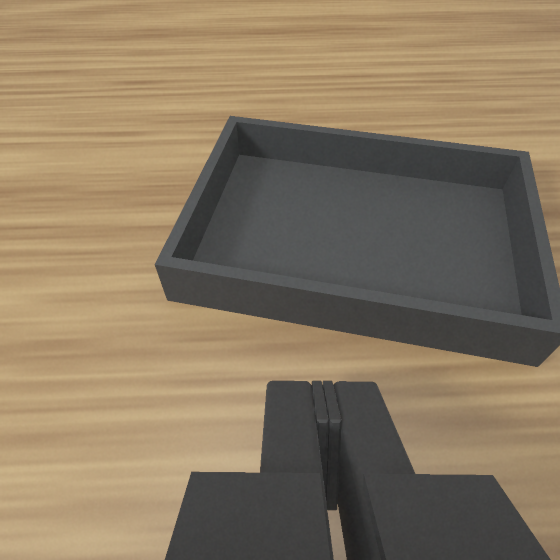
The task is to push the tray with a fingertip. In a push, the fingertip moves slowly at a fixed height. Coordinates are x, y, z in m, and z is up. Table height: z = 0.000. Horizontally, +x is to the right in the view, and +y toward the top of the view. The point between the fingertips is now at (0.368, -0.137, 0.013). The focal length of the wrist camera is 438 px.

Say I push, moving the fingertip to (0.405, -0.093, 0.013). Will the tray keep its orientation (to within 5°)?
No
